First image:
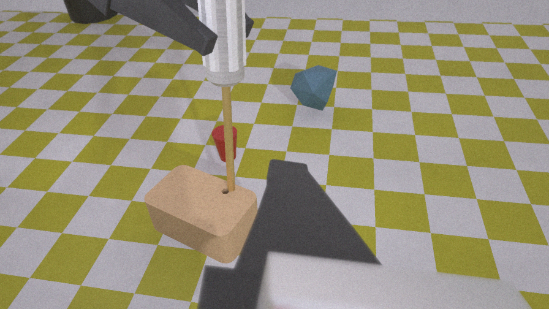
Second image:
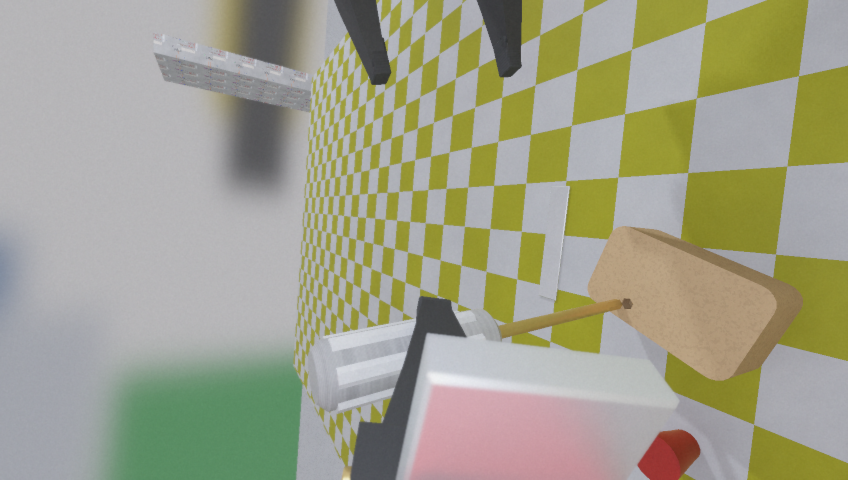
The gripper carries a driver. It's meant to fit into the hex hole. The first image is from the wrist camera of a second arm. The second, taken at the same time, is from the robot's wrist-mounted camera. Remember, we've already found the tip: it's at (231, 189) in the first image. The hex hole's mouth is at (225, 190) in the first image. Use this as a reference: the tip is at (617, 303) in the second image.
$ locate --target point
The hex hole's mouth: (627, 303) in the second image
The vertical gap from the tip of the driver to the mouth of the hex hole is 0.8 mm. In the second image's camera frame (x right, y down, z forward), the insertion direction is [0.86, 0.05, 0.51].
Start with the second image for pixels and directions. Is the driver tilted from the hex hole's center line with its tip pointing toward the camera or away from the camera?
Toward
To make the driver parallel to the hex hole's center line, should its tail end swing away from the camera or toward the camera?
Toward
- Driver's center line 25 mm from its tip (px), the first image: (229, 159)
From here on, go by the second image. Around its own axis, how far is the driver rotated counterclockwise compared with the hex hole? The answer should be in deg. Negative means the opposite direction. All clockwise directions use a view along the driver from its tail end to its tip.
-3
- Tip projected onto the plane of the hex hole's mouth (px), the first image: (231, 190)
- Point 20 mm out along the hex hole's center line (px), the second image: (601, 305)
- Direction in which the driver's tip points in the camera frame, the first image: [-0.01, 0.84, 0.55]
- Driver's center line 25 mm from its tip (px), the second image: (582, 312)
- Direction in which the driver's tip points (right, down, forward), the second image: [0.88, -0.07, 0.47]
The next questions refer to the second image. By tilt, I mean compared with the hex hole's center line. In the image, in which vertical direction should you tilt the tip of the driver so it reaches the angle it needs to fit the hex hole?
Down
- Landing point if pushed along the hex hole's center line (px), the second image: (618, 303)
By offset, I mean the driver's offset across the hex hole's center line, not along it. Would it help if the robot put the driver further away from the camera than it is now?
No
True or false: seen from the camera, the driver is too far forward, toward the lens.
False
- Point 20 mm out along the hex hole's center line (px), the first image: (221, 168)
